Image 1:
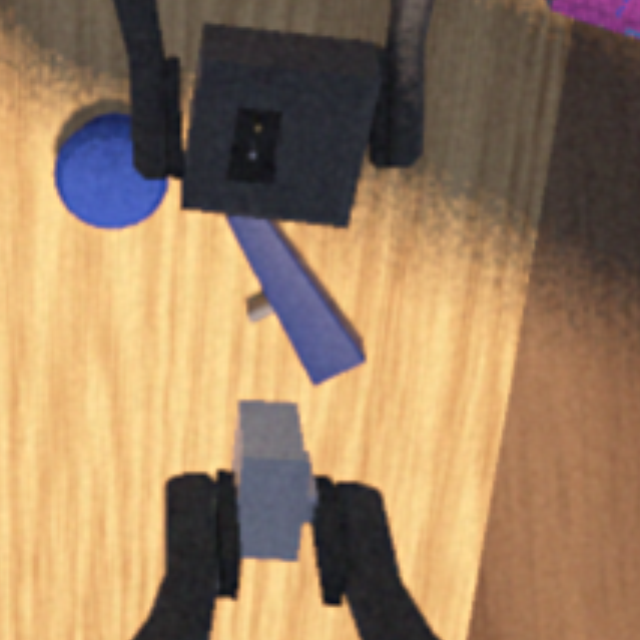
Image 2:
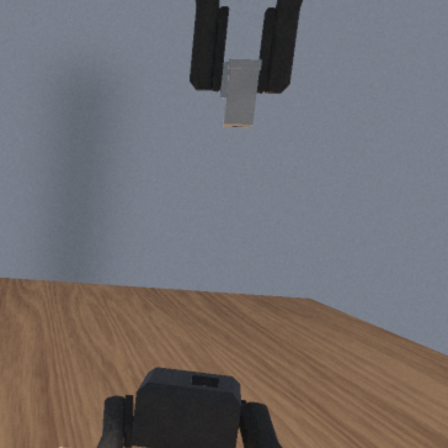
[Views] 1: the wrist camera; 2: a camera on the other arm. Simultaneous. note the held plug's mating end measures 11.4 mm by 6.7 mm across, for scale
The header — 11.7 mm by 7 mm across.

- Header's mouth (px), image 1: [256, 146]
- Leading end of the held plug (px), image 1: [263, 442]
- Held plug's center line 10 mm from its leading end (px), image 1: [268, 489]
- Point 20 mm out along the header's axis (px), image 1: [260, 212]
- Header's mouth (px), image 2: [205, 381]
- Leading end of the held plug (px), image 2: [236, 126]
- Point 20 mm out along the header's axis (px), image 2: [214, 303]
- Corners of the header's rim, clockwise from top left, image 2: [192, 374], [219, 378], [218, 388], [190, 384]
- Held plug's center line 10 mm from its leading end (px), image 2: [241, 82]
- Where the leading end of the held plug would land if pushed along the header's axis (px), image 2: [205, 375]
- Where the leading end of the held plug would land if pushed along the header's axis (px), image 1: [248, 190]

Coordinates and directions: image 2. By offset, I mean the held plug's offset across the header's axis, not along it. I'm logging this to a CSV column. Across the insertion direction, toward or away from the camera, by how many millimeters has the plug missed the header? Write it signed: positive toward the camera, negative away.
-7.0

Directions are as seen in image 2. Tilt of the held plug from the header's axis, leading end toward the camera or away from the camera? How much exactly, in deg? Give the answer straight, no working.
5.6° away

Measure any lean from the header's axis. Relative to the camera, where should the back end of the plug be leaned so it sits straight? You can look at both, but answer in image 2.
Away from the camera

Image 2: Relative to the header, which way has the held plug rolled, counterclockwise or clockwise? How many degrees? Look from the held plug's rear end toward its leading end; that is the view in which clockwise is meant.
3.6° counterclockwise
